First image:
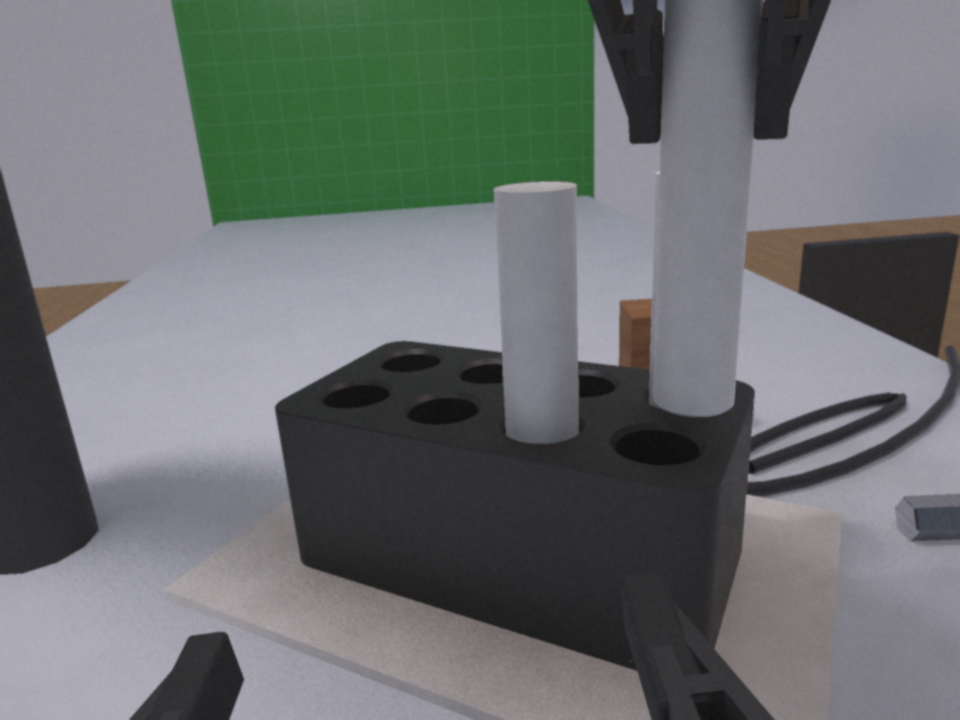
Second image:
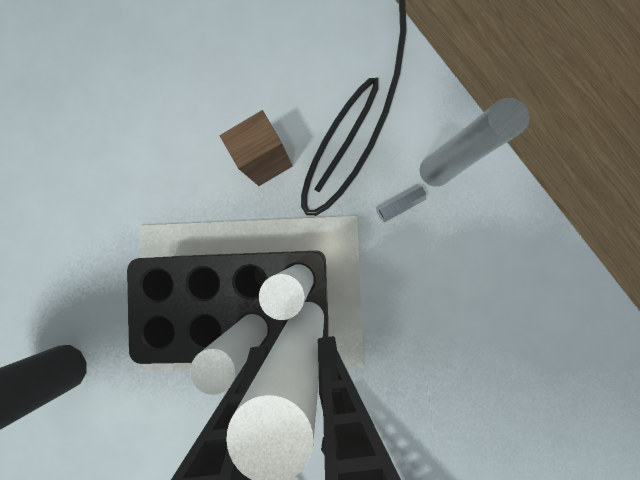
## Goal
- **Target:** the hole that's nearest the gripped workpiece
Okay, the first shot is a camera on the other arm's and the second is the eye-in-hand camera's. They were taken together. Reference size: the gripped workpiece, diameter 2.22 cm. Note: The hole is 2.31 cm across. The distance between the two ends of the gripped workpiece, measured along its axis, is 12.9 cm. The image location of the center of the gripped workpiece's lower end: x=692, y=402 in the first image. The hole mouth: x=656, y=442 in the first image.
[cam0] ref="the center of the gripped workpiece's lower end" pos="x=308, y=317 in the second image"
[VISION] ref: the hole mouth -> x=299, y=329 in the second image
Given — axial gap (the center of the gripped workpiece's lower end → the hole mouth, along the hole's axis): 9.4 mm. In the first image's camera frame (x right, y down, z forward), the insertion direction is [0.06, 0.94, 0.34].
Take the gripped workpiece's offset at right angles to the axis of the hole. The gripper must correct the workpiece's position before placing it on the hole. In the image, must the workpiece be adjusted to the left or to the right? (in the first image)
To the left
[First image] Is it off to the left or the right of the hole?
right
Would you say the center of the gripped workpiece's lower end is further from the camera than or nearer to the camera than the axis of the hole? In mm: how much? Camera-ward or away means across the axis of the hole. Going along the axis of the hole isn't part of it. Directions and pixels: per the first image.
8.6 mm further
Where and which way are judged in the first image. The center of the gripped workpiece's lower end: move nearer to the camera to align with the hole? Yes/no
Yes
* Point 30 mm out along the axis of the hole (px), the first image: x=660, y=342
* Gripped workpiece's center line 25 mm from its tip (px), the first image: x=696, y=318
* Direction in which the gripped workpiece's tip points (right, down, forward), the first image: [0.06, 0.94, 0.34]
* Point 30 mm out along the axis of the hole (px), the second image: x=294, y=342
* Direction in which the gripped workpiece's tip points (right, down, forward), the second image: [0.05, 0.02, 1.00]
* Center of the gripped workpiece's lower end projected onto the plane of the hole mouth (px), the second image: x=309, y=314
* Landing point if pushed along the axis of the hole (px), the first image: x=691, y=431
